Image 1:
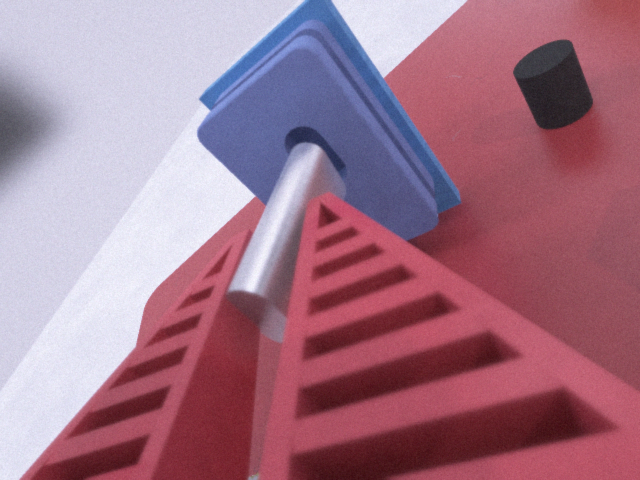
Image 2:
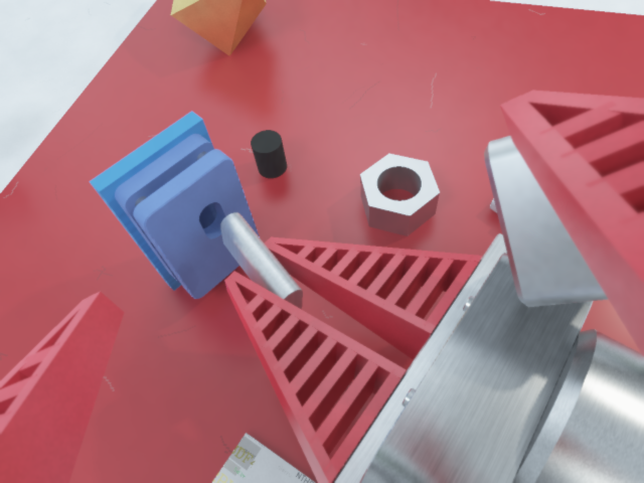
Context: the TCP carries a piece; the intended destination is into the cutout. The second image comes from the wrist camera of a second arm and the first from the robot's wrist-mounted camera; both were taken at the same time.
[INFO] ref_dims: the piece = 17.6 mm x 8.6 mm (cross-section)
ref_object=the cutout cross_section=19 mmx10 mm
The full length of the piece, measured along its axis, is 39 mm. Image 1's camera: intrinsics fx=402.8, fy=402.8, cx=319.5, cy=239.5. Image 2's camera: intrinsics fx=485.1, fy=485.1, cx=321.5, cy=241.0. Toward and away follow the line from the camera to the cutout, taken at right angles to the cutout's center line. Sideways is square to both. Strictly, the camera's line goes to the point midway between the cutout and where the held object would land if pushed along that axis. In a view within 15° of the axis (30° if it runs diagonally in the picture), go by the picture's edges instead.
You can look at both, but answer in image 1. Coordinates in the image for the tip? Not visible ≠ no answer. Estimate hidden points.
x=319, y=173
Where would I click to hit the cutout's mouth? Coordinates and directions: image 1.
x=316, y=158
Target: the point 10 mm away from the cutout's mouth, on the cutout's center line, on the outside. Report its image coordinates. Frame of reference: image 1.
x=310, y=181
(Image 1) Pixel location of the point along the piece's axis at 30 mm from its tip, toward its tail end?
x=281, y=277
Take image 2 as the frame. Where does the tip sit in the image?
x=232, y=229
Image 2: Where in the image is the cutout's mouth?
x=213, y=221
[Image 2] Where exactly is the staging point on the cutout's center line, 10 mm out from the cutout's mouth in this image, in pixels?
x=230, y=236
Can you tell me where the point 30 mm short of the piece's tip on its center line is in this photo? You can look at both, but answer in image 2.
x=277, y=287
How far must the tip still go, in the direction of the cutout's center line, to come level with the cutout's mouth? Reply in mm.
8.3 mm
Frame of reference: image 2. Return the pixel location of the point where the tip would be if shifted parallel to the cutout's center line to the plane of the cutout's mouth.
x=218, y=217
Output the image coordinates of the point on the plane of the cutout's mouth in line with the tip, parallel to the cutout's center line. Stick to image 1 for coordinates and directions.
x=323, y=154
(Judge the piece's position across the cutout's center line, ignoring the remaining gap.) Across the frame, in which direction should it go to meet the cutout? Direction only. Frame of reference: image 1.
left
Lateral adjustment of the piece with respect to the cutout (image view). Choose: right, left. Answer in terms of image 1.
Left
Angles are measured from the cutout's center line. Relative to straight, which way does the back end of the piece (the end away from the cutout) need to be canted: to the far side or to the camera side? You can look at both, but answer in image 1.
Camera side
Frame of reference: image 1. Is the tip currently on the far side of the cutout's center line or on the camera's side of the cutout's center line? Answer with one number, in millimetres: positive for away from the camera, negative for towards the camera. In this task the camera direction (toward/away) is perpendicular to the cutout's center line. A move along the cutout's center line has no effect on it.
-1.6
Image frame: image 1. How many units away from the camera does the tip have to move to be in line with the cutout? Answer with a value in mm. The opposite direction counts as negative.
1.6
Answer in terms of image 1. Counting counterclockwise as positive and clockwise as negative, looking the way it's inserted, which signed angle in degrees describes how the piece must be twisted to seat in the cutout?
9°
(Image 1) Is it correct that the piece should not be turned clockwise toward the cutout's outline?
Yes
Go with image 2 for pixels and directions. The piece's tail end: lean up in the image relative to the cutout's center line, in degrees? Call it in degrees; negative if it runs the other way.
-9
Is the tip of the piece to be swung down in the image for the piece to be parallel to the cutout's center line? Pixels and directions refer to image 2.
Yes
